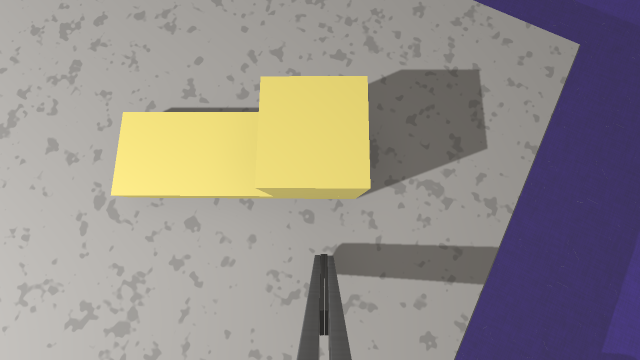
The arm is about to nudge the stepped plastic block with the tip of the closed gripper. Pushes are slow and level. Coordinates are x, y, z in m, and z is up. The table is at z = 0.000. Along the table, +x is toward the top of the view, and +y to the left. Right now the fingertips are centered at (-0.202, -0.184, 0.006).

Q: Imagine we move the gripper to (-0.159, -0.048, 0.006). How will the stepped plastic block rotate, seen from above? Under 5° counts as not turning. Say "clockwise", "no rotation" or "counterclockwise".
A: no rotation

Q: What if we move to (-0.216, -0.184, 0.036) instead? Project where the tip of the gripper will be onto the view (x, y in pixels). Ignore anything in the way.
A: (324, 311)
